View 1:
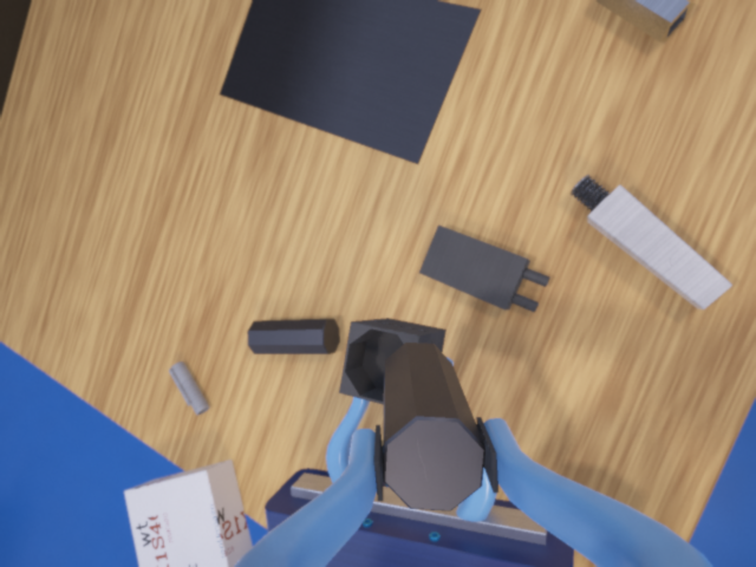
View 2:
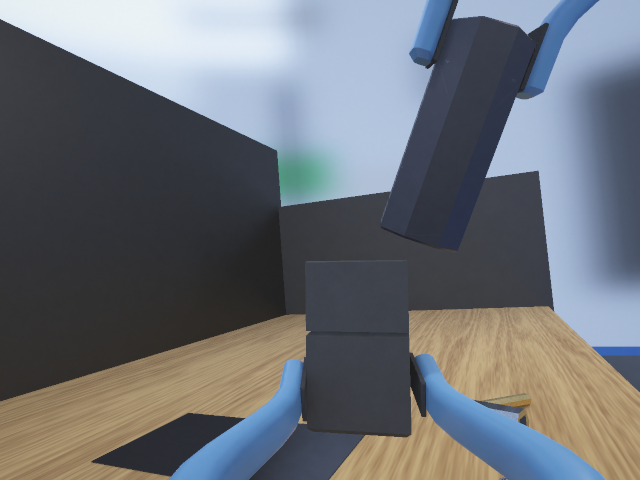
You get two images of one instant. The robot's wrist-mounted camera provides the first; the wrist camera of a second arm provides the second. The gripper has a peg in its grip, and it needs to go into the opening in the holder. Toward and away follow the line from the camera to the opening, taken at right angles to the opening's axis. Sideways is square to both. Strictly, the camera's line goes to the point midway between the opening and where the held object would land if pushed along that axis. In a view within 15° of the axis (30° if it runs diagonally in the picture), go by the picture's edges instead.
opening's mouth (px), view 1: (378, 365)
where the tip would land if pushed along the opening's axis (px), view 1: (422, 372)
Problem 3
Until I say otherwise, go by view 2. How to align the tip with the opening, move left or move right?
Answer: left
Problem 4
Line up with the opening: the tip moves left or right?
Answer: left
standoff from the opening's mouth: 7 mm
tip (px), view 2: (416, 238)
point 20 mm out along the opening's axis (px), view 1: (360, 371)
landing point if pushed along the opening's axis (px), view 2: (416, 259)
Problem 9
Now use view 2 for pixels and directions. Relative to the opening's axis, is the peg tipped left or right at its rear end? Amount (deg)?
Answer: right, 20.1°
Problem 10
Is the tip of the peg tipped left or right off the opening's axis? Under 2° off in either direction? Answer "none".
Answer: left
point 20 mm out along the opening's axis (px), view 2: (358, 201)
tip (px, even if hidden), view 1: (417, 374)
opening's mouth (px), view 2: (359, 260)
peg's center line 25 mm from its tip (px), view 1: (422, 400)
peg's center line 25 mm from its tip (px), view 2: (442, 165)
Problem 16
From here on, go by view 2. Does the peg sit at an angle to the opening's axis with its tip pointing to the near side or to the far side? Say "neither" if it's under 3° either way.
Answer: far side
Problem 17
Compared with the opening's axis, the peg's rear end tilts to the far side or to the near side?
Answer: near side
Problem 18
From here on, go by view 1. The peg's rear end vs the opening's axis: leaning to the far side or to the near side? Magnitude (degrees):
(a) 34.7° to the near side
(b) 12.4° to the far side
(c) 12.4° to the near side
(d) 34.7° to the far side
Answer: c
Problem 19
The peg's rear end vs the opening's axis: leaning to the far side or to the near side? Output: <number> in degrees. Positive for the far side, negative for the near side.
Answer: -12.4
